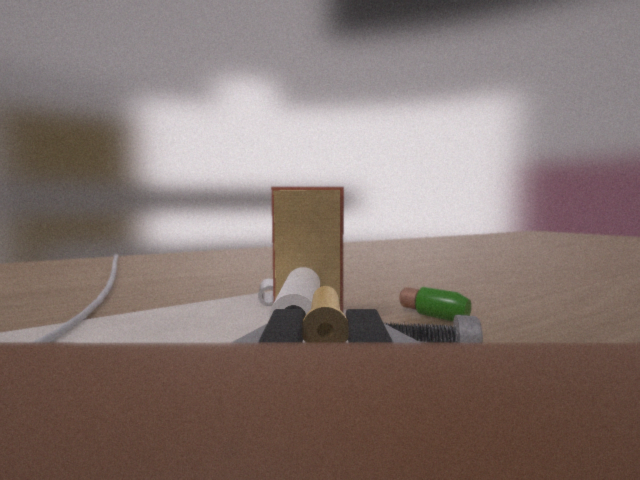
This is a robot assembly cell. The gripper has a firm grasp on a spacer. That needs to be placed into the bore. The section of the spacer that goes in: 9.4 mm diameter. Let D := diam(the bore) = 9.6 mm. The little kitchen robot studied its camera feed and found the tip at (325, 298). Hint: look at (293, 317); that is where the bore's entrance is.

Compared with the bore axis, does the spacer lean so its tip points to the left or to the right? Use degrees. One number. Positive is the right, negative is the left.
0

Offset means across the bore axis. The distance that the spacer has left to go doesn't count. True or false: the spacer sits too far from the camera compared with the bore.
False

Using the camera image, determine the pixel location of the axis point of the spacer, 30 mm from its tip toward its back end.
(325, 325)

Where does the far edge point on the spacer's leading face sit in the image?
(323, 311)

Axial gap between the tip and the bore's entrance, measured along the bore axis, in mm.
0 mm

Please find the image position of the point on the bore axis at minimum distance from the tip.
(293, 318)

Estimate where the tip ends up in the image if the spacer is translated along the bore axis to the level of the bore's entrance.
(325, 298)

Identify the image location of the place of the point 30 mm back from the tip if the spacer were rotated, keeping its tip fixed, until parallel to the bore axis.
(325, 328)
